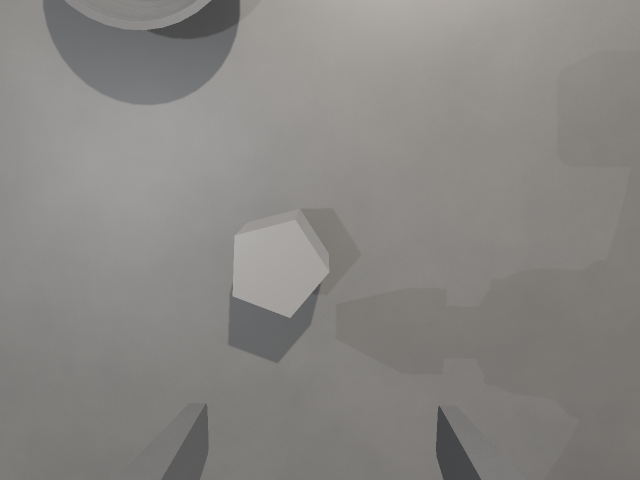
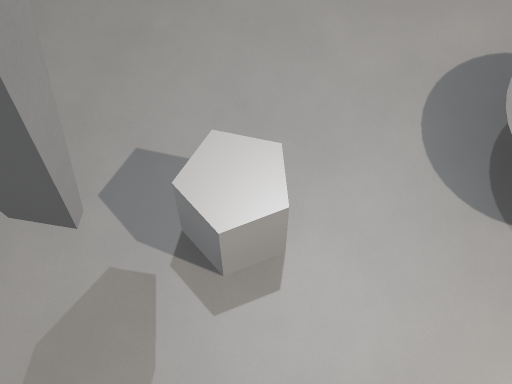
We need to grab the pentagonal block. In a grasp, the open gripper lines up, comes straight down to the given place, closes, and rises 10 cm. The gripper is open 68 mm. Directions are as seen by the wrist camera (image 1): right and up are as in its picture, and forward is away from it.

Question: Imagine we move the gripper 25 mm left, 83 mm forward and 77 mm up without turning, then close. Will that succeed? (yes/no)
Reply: no
